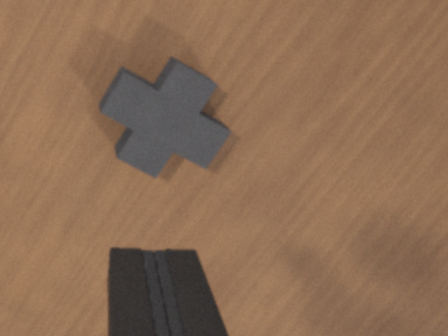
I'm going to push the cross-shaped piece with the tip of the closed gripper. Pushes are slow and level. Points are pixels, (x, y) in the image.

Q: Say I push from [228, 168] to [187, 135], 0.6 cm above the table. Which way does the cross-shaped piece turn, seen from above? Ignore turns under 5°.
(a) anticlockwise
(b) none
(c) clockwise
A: b
